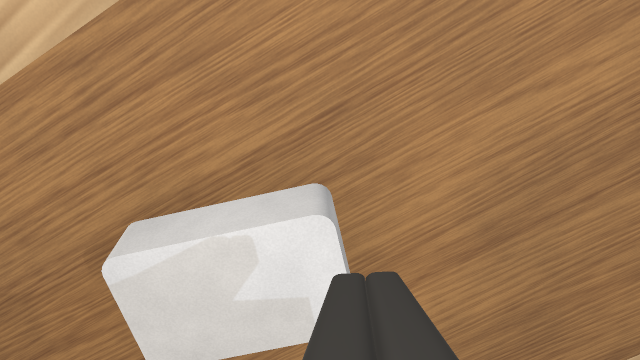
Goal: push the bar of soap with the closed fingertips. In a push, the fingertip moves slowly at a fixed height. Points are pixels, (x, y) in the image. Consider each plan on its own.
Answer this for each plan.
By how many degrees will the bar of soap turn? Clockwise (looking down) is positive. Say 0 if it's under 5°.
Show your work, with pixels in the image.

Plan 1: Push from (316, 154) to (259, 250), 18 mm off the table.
Center of mass: (238, 277)
The line of the push goes through the center of mass.
The fingertip meets that side 42° from head-on, so it slides along it, and the force ends up left of the center of mass.
That turns it clockwise.
Answer: 11

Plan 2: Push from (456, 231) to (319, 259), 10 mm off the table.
Center of mass: (238, 277)
The line of the push goes through the center of mass.
That leaves almost no lever to turn it.
Answer: 0

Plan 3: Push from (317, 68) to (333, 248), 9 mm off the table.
Center of mass: (238, 277)
Looking along the push, its line passes 35 mm left of the center of mass.
Pushing on the left turns it clockwise.
Answer: 28

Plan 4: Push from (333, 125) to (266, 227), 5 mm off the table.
Center of mass: (238, 277)
The line of the push goes through the center of mass.
The fingertip meets that side 44° from head-on, so it slides along it, and the force ends up left of the center of mass.
That turns it clockwise.
Answer: 11

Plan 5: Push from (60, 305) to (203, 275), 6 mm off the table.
Center of mass: (238, 277)
The line of the push goes through the center of mass.
That leaves almost no lever to turn it.
Answer: 0
